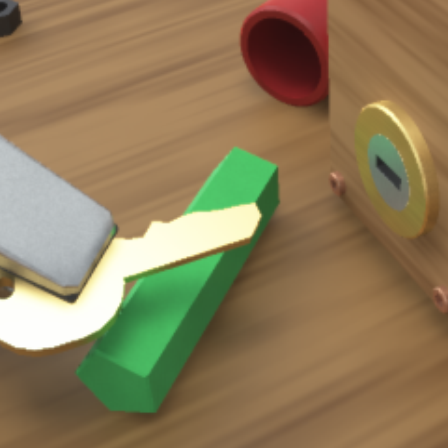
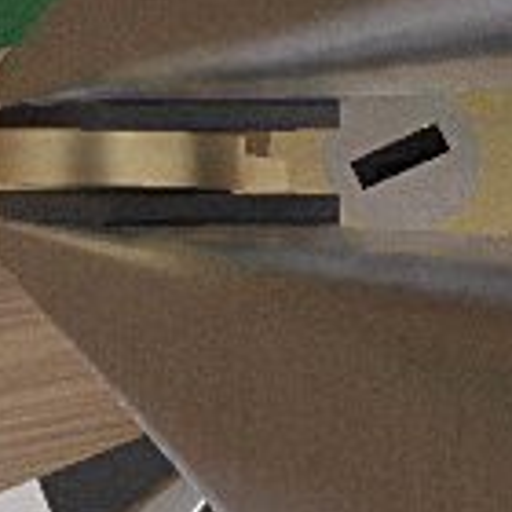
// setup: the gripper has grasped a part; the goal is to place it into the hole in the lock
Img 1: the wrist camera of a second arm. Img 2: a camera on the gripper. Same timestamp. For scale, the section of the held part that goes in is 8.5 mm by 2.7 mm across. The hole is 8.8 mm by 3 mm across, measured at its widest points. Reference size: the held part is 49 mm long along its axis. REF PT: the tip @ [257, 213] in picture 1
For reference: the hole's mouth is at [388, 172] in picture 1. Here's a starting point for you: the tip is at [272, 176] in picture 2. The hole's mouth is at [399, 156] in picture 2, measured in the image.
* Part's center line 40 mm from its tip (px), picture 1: [30, 285]
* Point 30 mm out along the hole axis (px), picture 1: [236, 224]
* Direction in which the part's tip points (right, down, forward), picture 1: [0.91, -0.27, 0.31]
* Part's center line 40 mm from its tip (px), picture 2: [36, 161]
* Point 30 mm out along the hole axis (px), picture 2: [253, 156]
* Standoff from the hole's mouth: 0.0263 m
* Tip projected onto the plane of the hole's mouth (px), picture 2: [398, 174]
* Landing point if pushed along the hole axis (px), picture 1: [390, 168]
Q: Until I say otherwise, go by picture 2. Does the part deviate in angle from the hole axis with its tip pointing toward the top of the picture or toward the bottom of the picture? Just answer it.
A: Down
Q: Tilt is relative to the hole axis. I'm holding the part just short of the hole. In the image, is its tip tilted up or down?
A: Down
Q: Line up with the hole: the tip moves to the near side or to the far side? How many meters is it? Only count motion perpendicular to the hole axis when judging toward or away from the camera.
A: Near side, 0.0001 m
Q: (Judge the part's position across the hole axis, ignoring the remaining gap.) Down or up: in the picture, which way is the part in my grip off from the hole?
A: down
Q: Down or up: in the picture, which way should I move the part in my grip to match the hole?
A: up
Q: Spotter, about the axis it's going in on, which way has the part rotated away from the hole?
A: Clockwise
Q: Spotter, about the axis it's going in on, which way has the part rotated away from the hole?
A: Clockwise
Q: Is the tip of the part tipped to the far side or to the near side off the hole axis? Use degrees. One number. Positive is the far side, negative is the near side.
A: 1.6
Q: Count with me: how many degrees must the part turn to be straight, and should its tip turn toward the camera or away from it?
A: 1.6 degrees, toward the camera.
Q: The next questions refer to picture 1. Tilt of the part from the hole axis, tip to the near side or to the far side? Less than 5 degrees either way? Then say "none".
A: none
